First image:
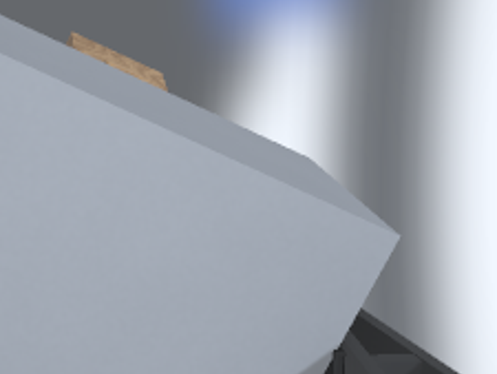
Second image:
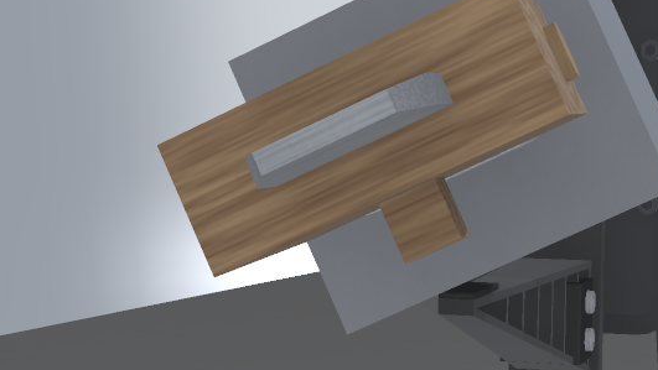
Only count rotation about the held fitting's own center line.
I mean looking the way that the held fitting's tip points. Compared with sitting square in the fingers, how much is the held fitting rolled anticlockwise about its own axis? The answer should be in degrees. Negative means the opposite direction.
-25.6
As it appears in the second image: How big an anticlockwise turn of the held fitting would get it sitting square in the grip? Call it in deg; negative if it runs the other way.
-25.6
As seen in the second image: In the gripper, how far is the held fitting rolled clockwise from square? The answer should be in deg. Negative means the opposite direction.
-25.6
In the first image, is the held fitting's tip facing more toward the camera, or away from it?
Away
